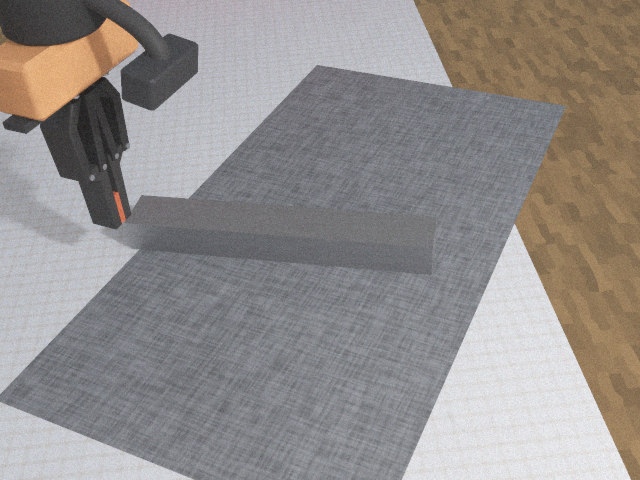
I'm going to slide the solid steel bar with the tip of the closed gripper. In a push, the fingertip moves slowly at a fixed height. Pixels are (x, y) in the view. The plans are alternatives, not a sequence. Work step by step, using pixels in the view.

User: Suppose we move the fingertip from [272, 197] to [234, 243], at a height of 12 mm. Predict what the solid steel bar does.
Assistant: Center of mass: [280, 233]
Looking along the push, its line passes 31 mm right of the center of mass.
Pushing on the right turns it counterclockwise.
Answer: It slides, and turns counterclockwise by about 20° (seen from above).

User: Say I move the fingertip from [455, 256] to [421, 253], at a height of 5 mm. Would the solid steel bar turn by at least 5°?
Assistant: Center of mass: [280, 233]
The line of the push goes through the center of mass.
That leaves almost no lever to turn it.
Answer: No.
